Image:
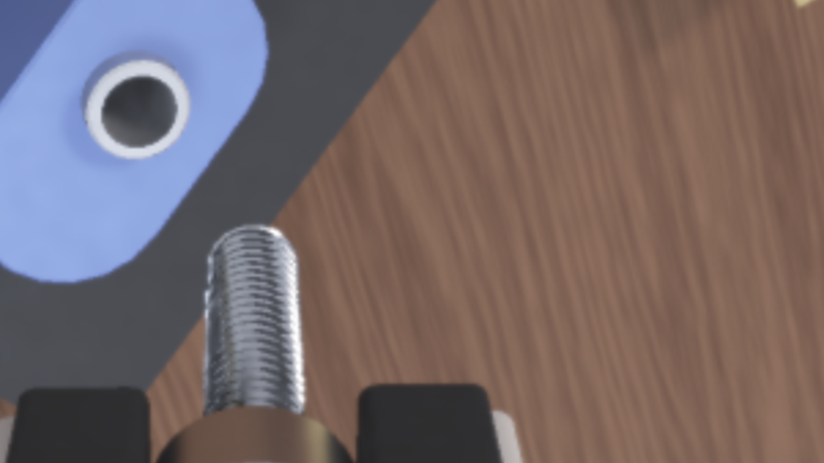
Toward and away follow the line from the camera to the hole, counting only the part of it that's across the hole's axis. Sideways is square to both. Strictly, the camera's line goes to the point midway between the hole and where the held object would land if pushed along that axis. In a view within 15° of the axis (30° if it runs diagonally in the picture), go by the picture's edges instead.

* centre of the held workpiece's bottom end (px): (252,260)
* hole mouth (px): (139,111)
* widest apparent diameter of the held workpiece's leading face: 86 px
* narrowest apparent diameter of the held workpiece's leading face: 75 px
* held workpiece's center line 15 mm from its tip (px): (253,358)
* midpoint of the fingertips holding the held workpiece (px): (254,452)
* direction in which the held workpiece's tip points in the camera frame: [-0.02, -0.37, 0.93]
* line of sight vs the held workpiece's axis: 31°
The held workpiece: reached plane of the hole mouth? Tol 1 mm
no
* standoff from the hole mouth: 41 mm
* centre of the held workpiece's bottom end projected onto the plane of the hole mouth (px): (156,95)
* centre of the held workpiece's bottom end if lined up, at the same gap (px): (231,281)
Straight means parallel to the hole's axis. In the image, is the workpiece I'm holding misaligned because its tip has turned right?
Yes
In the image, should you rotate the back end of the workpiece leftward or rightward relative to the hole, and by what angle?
Rightward, 15°
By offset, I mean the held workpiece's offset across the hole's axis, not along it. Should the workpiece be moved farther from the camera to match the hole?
Yes
